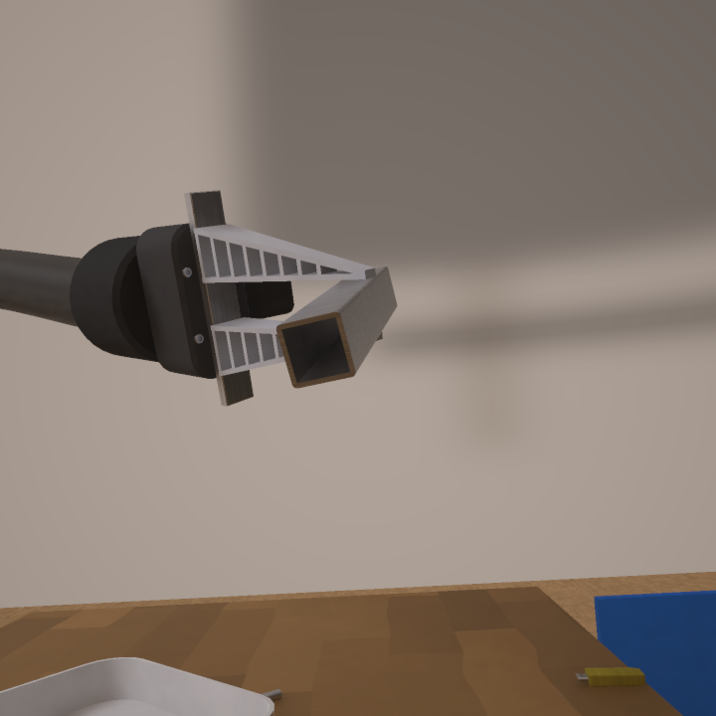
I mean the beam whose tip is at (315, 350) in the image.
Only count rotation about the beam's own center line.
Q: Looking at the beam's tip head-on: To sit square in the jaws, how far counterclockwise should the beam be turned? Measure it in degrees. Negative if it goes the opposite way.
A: -8
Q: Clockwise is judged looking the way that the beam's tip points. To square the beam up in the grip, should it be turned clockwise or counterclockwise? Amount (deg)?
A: 8° counterclockwise
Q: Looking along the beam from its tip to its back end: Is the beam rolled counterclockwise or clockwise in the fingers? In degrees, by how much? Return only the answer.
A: 8° counterclockwise
